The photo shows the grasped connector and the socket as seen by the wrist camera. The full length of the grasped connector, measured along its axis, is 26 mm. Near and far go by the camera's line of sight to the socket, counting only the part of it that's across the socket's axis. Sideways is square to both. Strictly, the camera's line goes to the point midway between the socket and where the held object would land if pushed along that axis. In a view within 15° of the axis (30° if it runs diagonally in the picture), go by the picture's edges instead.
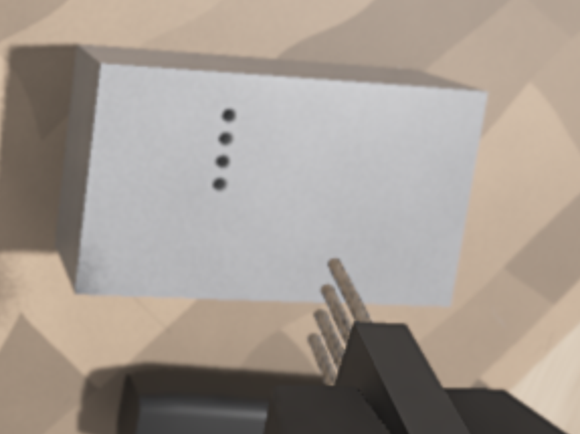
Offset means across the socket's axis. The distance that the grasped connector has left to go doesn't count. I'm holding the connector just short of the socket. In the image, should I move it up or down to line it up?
up
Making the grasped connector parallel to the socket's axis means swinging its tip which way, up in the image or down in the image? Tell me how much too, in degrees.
Down, 19 degrees
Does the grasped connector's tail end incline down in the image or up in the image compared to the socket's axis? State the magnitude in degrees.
Down, 19 degrees
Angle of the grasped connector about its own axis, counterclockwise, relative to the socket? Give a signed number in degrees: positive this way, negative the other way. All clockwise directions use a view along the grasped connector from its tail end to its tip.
6
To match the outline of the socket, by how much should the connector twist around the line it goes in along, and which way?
Clockwise, 6°.
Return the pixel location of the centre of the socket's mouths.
[224, 150]
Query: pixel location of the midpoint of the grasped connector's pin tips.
[323, 301]
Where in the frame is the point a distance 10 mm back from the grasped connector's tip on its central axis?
[365, 392]
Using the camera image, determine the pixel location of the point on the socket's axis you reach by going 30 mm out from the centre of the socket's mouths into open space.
[346, 245]
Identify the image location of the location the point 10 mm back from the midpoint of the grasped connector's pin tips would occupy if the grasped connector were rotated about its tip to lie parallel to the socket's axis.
[387, 363]
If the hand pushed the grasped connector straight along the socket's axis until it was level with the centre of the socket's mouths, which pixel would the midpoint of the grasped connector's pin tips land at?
[198, 181]
